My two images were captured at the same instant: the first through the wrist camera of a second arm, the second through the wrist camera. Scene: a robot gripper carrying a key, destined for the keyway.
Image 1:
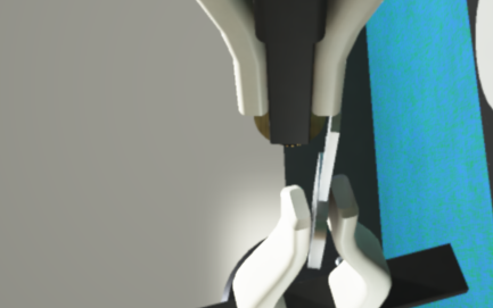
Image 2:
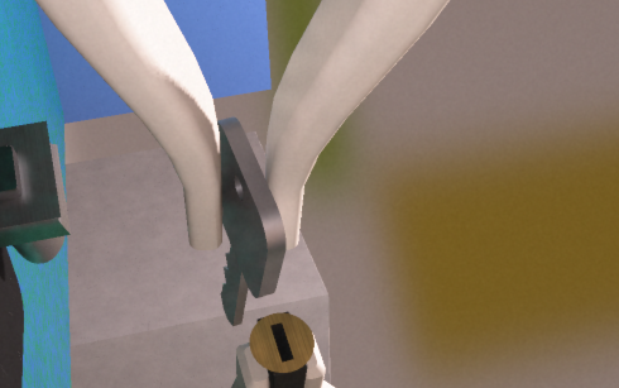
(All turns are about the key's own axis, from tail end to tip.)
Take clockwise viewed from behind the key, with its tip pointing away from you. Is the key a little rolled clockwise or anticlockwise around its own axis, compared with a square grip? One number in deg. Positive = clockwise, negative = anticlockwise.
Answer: -20
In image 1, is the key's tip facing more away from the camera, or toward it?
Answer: Toward
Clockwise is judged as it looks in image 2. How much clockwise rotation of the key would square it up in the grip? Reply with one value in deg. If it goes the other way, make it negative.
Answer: +20
